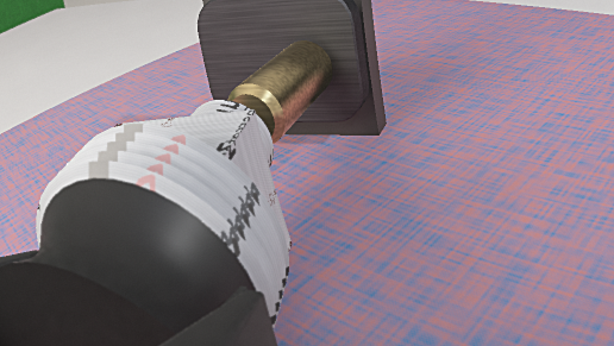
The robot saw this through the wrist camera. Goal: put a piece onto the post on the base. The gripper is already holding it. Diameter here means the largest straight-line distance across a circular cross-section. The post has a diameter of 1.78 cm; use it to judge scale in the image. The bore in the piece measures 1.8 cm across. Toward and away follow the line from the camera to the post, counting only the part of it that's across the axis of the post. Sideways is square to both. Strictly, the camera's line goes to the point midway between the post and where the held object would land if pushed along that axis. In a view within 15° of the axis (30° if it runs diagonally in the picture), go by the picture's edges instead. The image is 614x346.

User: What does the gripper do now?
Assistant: Tilt the piece's tail end 7 degrees up in the image and 9 degrees away from the camera, pivoting on its leading end. Move the piece 0.5 mm up in the image and 2.3 mm toward the camera. Then push it straight on.
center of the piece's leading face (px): [229, 143]
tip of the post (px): [251, 119]
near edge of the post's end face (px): [266, 104]
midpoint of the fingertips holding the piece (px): [141, 303]
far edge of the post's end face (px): [237, 132]
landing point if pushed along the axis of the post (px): [248, 125]
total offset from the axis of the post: 2.4 mm
